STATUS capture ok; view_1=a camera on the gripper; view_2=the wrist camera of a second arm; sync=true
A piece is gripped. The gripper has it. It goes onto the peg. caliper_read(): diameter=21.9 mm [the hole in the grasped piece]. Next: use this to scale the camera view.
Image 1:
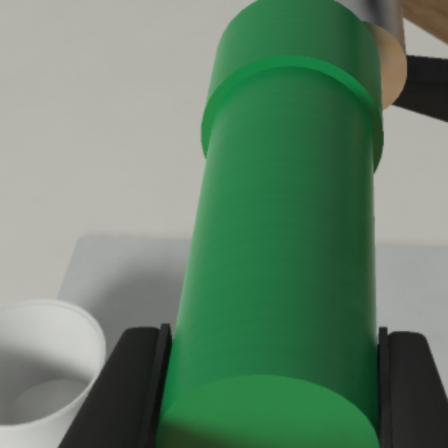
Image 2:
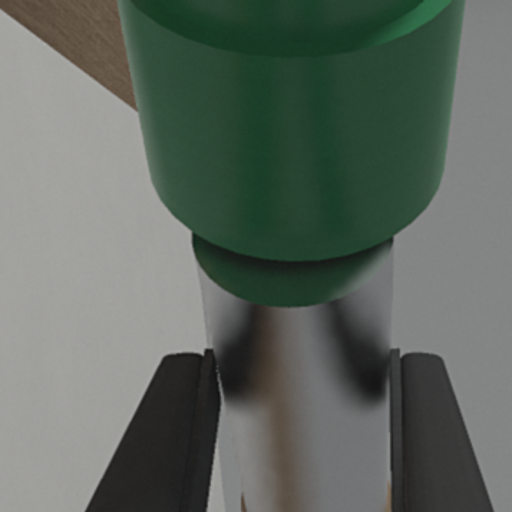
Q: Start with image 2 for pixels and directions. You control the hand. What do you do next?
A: Move the piece 1 mm left and 10 mm to the near side. Then slide it straight on.
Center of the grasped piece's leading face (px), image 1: (297, 73)
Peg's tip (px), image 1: (352, 72)
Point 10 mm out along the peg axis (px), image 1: (353, 101)
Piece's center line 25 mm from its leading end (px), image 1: (291, 146)
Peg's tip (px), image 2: (293, 229)
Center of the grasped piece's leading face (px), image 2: (297, 152)
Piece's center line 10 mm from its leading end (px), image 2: (295, 72)
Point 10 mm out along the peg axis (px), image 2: (286, 152)
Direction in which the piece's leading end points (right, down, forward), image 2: [-0.03, 0.55, 0.83]
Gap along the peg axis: 1 mm
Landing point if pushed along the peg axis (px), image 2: (297, 157)
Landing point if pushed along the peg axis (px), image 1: (297, 71)
